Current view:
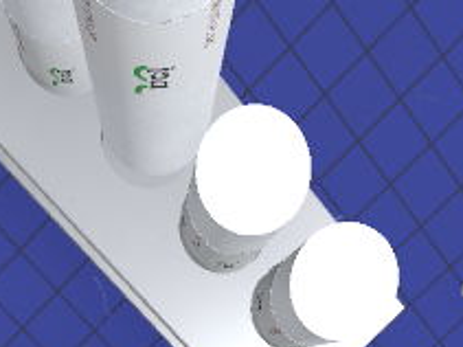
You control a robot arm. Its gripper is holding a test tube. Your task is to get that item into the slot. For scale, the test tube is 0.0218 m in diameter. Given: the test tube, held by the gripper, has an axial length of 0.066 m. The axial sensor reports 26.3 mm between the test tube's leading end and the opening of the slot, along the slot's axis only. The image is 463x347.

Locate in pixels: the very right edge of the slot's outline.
(194, 140)
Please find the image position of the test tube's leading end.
(154, 115)
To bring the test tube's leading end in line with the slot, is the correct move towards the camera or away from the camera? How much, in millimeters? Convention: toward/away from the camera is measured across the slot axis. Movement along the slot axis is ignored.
6 mm away
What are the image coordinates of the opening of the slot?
(148, 136)
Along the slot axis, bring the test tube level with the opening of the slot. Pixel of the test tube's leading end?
(151, 165)
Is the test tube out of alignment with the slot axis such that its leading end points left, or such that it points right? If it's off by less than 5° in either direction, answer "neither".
neither
